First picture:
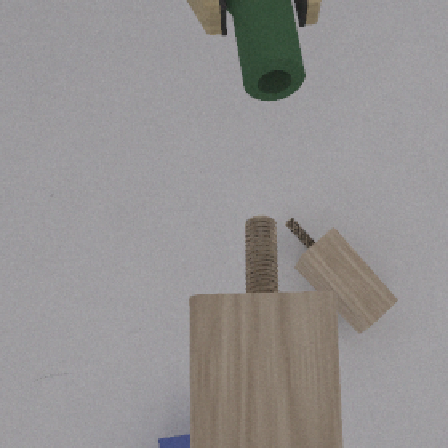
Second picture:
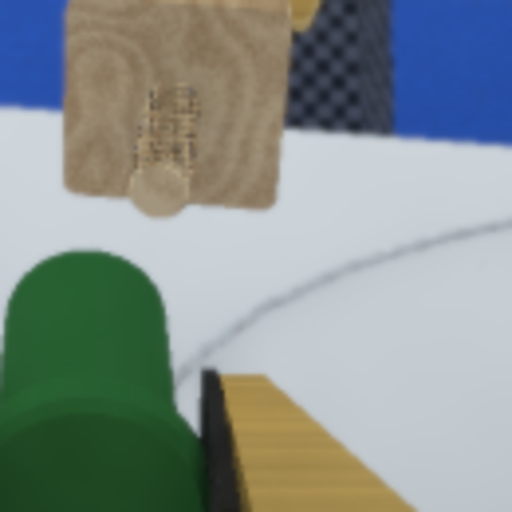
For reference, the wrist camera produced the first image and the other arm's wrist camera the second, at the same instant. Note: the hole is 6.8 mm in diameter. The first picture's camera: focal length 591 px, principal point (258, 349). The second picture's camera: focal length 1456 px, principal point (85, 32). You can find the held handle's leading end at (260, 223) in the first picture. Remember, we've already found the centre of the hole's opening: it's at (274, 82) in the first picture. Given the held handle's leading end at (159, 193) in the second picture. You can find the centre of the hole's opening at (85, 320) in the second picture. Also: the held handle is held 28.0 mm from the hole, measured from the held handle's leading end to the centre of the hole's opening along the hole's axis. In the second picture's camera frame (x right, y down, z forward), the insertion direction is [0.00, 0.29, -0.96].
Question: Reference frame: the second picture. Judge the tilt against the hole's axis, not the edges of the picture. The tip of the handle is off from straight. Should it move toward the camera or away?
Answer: toward

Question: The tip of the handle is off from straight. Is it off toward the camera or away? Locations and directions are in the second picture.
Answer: away

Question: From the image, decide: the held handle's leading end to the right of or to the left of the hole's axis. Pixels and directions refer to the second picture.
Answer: right

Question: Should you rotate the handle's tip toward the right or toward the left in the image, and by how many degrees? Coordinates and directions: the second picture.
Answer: Toward the right, 8°

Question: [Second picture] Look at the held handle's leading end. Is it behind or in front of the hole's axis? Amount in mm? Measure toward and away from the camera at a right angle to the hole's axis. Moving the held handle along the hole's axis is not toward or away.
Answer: behind, 2 mm
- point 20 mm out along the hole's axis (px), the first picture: (291, 175)
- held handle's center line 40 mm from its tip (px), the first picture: (266, 438)
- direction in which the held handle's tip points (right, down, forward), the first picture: [-0.02, -0.95, 0.32]
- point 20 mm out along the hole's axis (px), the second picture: (85, 211)
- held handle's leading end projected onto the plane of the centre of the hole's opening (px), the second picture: (176, 340)
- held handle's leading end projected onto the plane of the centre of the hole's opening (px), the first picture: (239, 91)
